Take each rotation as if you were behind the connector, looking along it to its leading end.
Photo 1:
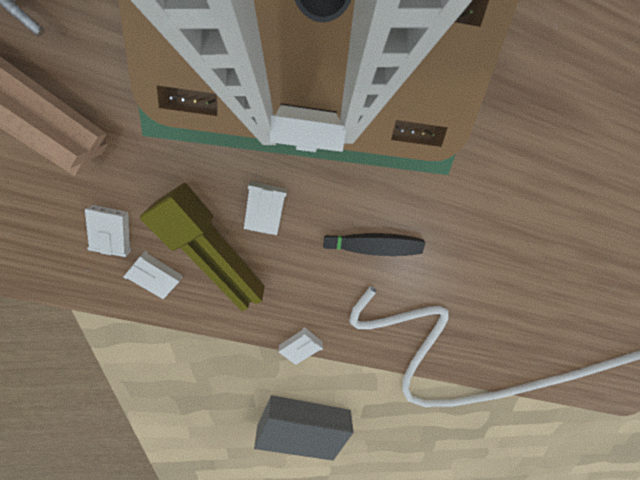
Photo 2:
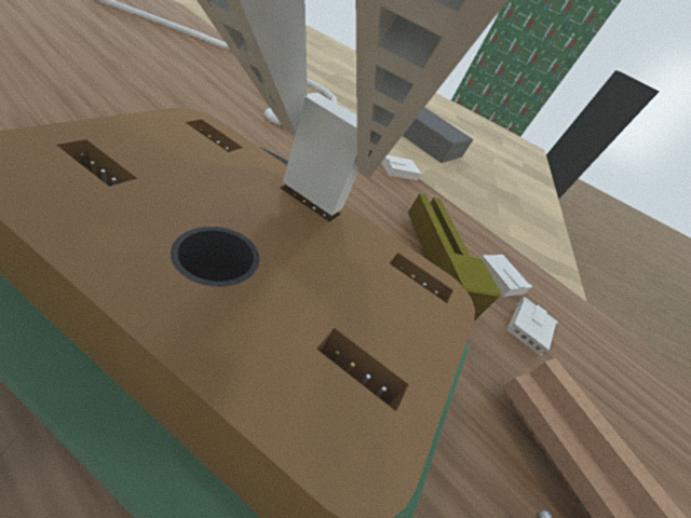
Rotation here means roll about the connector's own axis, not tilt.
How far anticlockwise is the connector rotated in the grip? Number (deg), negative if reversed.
-8
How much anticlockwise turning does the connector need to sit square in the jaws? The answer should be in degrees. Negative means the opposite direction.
8
